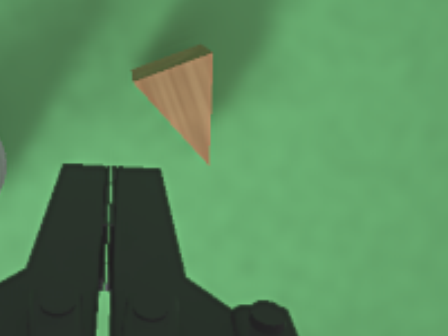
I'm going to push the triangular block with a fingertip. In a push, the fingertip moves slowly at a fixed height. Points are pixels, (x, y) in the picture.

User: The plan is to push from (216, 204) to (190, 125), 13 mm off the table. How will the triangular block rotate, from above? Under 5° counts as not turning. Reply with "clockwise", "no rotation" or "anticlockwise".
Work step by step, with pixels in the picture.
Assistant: In the picture, it goes mostly up.
The center of mass is at (180, 92).
The push's line passes through the center of mass.
Pushing up, through the center of mass, slides it with almost no turn.
Answer: no rotation
